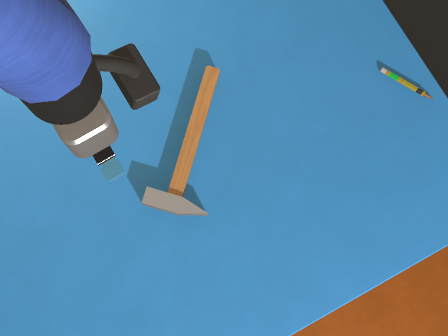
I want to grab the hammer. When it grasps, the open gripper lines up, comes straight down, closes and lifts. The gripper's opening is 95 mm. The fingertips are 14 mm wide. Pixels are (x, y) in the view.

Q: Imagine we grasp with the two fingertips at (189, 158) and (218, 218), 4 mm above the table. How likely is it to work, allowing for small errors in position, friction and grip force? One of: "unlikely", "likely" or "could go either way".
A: unlikely
